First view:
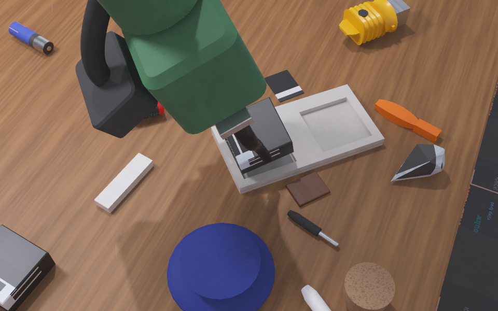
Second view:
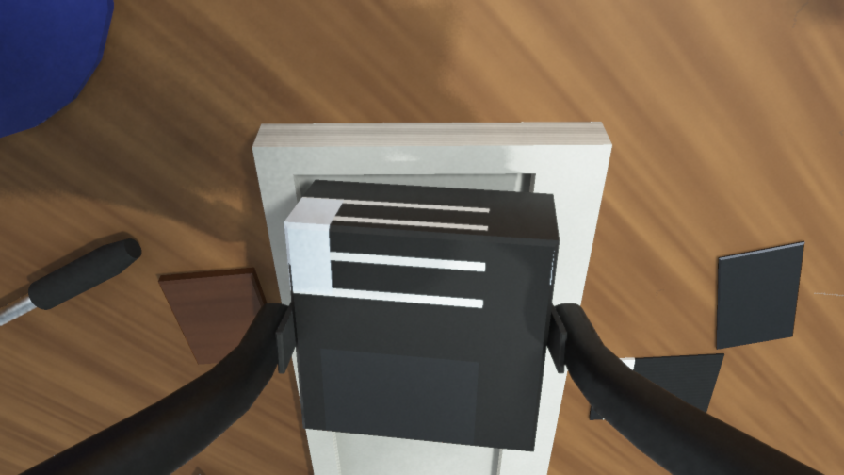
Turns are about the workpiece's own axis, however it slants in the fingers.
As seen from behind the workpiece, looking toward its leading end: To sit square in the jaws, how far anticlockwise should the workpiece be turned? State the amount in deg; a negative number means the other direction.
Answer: 1
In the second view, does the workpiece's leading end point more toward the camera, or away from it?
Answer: Away
